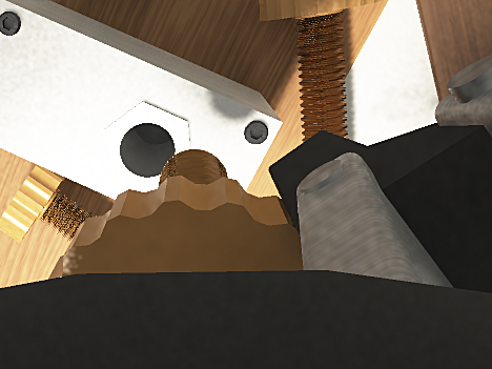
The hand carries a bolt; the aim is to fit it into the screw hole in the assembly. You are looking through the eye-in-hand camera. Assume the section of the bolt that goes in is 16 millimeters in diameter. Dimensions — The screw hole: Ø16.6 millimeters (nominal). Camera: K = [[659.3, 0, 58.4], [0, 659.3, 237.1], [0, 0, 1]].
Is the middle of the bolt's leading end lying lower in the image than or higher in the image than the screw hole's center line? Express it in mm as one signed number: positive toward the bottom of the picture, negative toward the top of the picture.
-2
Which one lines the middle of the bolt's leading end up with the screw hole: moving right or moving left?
Left
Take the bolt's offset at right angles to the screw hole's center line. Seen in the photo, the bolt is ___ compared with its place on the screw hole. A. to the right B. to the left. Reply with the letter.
A
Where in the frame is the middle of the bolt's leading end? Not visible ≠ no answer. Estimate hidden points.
(193, 180)
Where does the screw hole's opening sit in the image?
(147, 150)
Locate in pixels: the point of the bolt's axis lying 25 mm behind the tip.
(193, 210)
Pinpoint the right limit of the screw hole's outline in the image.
(175, 151)
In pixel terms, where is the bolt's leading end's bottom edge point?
(191, 209)
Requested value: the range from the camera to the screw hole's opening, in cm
20.0 cm
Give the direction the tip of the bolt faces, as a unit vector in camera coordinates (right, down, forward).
[0.19, -0.32, 0.93]
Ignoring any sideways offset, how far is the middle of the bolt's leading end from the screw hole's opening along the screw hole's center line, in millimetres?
Unclear when looking along the axis: probably 33 to 54 mm. A look from the side would settle it.
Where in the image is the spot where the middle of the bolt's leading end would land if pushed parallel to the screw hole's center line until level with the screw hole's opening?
(193, 147)
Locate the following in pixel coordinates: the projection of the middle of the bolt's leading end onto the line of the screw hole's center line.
(135, 184)
